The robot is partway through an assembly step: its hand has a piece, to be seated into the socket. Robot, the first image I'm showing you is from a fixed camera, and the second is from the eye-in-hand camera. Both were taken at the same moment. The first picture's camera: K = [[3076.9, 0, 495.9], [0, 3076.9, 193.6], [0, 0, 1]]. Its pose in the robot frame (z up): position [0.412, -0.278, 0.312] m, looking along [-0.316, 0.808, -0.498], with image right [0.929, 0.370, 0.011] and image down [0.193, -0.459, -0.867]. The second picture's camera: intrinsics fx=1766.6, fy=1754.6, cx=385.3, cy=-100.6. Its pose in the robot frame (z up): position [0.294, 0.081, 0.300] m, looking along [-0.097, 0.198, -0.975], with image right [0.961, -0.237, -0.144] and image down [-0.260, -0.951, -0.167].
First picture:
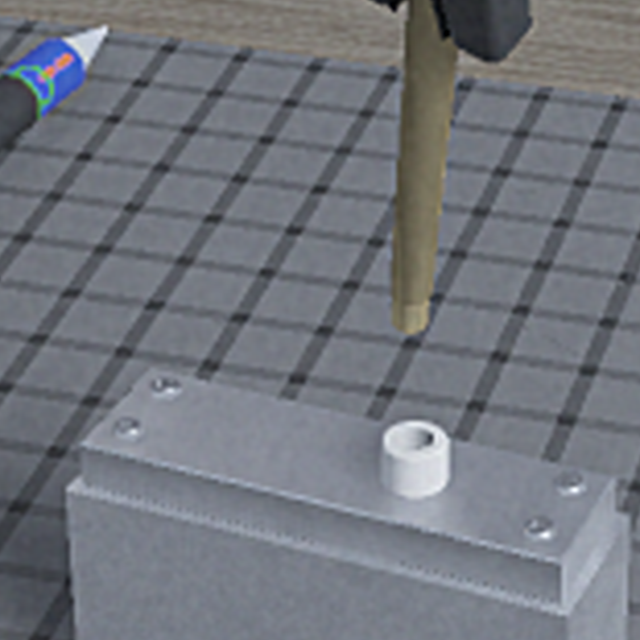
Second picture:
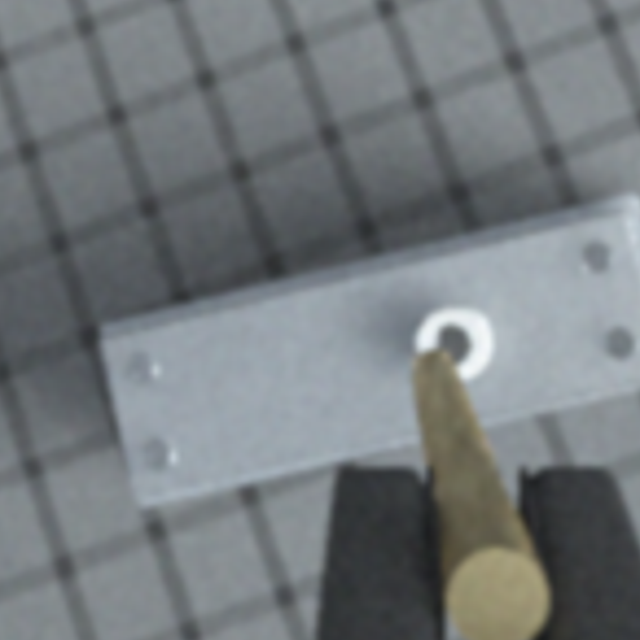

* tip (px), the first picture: [408, 321]
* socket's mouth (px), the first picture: [414, 438]
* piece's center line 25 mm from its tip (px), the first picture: [419, 193]
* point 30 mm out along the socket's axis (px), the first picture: [414, 264]
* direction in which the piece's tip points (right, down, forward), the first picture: [-0.08, 0.74, 0.67]
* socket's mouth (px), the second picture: [451, 344]
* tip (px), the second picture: [432, 368]
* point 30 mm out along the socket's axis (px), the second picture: [424, 364]
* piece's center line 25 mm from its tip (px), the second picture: [447, 420]
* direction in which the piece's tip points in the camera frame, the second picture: [-0.04, 0.04, 1.00]
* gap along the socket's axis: 21 mm
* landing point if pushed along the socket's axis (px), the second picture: [450, 354]
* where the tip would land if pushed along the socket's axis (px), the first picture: [408, 442]

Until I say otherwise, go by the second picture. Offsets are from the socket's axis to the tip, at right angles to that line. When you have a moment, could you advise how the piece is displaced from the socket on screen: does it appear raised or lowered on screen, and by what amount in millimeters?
Lowered, 1 mm

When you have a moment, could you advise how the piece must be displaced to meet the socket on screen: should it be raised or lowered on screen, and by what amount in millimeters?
Raised, 1 mm

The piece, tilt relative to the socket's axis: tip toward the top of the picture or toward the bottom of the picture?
up

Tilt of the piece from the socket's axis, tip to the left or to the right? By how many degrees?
10 degrees left
